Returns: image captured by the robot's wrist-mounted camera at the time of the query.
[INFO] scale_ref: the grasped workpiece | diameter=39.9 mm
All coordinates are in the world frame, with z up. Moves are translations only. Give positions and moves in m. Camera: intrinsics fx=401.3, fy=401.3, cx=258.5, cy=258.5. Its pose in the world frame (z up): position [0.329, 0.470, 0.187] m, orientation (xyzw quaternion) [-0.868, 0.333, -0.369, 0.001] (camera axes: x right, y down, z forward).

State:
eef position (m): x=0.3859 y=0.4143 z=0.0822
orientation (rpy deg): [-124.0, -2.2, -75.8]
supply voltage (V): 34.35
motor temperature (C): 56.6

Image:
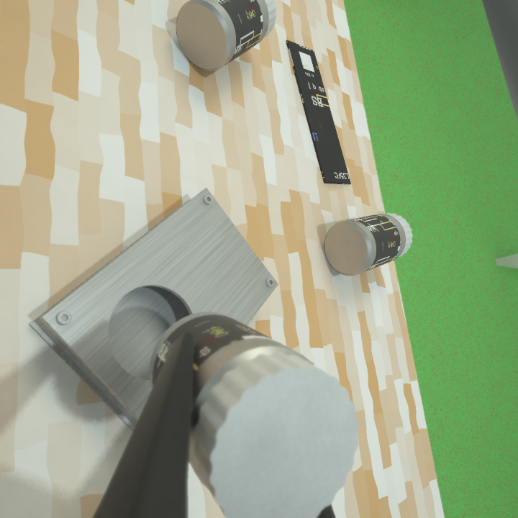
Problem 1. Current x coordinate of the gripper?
0.3859
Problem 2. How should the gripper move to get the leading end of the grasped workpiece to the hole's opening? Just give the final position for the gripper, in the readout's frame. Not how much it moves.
x=0.3952 y=0.4275 z=0.0481
